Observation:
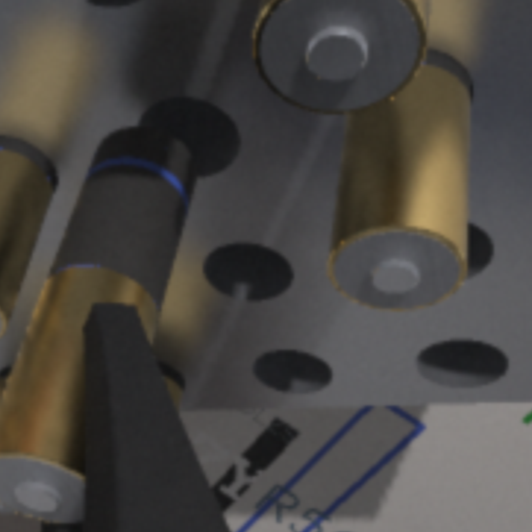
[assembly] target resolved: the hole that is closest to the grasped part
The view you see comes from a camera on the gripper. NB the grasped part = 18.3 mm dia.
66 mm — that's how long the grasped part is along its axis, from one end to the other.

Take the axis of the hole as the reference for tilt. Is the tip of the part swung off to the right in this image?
Yes.
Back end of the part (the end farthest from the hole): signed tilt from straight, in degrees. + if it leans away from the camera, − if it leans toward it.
-4°
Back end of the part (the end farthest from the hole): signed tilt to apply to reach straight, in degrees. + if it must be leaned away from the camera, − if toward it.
4°
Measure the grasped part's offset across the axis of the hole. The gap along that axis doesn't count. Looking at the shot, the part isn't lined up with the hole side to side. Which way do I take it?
Right
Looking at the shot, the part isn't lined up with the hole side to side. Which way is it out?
Left
